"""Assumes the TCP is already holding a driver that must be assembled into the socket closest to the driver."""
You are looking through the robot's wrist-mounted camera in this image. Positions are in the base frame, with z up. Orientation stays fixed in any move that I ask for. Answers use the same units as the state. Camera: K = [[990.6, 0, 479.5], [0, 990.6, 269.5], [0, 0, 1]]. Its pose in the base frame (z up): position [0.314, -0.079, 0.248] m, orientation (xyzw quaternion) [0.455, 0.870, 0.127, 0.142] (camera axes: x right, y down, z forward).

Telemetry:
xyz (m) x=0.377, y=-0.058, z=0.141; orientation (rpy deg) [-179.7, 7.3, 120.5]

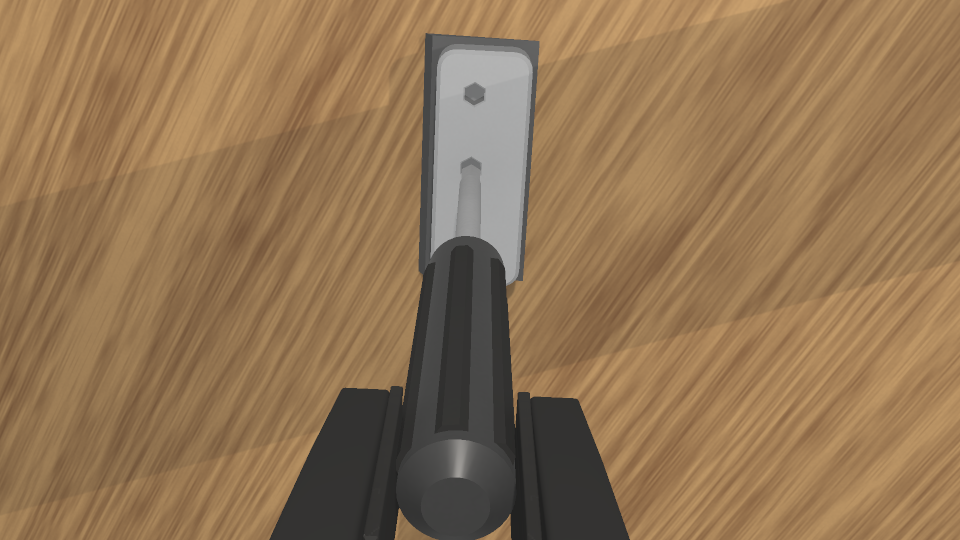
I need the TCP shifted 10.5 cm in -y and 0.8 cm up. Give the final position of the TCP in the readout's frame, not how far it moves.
x=0.377, y=-0.163, z=0.149
